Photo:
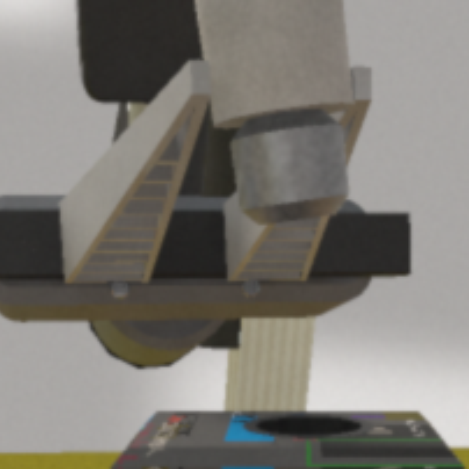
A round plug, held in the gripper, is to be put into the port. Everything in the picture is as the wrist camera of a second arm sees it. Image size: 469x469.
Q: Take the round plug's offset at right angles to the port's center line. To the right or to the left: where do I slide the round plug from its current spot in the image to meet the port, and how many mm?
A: To the right, 2 mm
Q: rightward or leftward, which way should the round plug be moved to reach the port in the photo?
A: rightward
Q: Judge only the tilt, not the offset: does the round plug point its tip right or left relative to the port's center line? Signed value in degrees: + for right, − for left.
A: 8
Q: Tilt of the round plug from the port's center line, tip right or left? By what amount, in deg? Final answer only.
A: right, 8°
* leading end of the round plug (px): [297, 219]
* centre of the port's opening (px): [308, 425]
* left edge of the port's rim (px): [255, 425]
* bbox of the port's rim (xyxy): [256, 416, 362, 435]
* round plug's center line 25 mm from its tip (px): [272, 29]
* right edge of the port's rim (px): [362, 425]
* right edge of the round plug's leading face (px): [335, 214]
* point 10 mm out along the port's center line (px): [309, 360]
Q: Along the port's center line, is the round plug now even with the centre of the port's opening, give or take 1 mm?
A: no
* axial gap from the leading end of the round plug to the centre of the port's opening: 30 mm
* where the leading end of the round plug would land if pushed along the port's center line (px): [296, 425]
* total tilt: 8°
